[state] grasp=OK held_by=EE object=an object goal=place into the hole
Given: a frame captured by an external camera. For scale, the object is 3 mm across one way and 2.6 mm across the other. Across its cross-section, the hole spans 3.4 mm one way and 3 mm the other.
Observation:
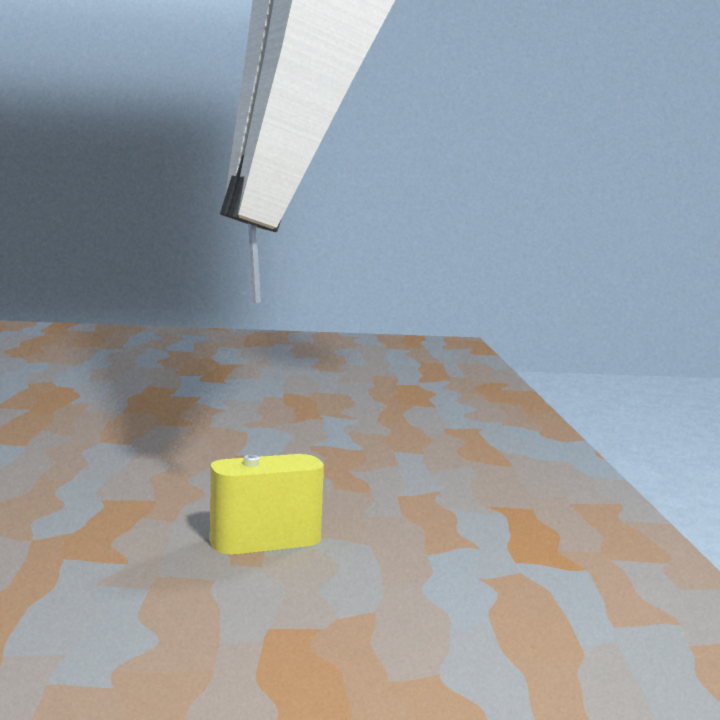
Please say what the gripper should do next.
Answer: Tilt the object's top 5 degrees to the right and 3 degrees nearer to the camera, pivoting on its tip. Move the object 0.7 mm to the left. Then guide it straight in.
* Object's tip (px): (256, 302)
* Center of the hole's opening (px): (251, 456)
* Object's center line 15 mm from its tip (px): (254, 260)
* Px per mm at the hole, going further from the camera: 0.8
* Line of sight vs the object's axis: 85 degrees
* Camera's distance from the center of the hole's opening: 35.4 cm
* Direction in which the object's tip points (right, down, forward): [0.04, 0.99, 0.15]
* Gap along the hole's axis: 58.0 mm
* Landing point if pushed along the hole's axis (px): (253, 456)
